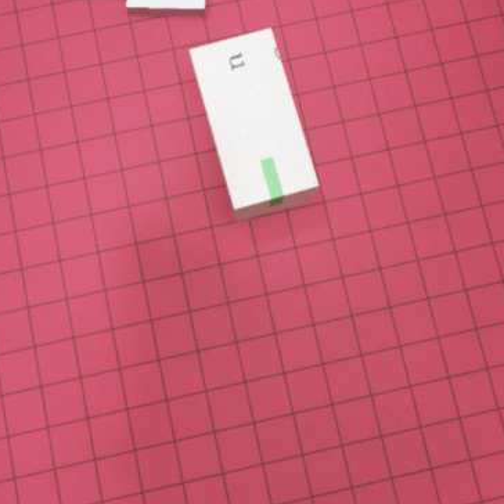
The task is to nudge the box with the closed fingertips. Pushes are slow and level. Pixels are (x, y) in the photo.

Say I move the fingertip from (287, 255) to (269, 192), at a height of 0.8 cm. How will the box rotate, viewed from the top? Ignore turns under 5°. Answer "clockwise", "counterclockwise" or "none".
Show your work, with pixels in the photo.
In the photo, it goes mostly up.
The center of mass is at (252, 129). Projected to the push's height, it's at (252, 136).
The push's line passes through the center of mass.
Pushing up, through the center of mass, slides it with almost no turn.
Answer: none
